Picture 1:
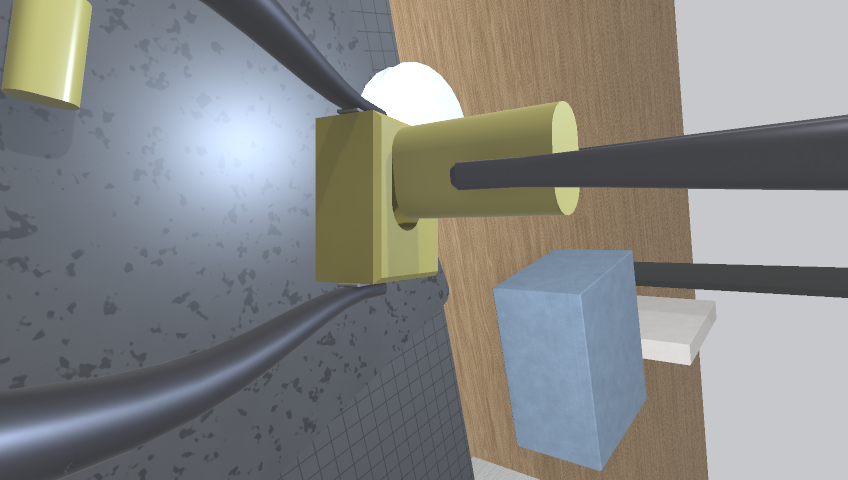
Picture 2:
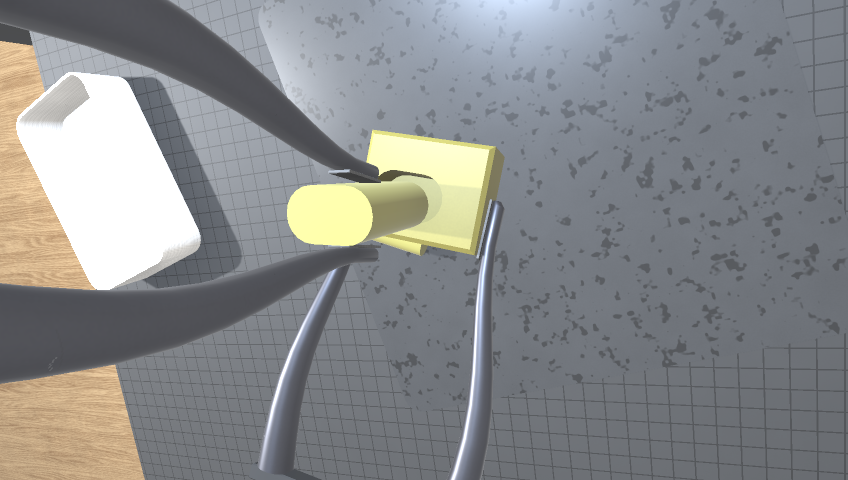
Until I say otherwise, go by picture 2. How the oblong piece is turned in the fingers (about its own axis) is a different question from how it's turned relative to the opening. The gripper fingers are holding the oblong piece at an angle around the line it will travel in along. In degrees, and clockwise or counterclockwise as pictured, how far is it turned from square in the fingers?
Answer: 3.0 degrees, clockwise

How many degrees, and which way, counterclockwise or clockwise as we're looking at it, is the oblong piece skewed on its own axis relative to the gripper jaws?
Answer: 3.0 degrees clockwise

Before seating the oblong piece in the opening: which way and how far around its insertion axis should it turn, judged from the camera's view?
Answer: clockwise 8.4°

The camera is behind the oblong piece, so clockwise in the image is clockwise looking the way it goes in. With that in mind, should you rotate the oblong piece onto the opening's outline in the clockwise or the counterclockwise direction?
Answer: Rotate it in the clockwise direction.

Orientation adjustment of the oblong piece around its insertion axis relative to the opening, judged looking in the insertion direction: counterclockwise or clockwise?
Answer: clockwise

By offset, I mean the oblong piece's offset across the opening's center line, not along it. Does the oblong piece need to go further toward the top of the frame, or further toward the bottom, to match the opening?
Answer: Further toward the top

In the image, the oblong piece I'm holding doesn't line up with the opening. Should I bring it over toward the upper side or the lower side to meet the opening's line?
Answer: upper

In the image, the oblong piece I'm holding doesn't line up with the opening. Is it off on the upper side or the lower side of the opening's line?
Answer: lower

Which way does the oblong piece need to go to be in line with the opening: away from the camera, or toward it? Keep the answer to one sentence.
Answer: It needs to go toward the camera.

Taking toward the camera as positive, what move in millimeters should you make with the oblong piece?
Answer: 2.5 mm

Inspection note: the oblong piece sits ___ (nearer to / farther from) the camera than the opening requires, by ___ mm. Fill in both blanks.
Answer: Farther from, 2.5 mm

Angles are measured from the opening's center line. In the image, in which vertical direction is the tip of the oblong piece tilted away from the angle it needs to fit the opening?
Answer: Up
